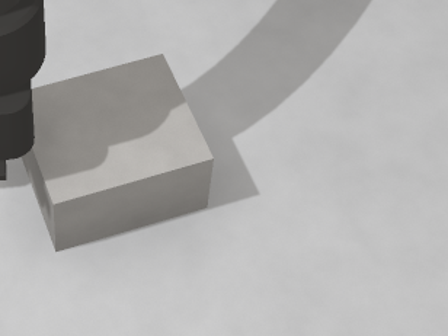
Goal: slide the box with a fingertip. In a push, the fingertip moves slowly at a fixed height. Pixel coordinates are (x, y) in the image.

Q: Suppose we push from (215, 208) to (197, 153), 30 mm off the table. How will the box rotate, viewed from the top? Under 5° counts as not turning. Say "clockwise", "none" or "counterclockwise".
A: counterclockwise
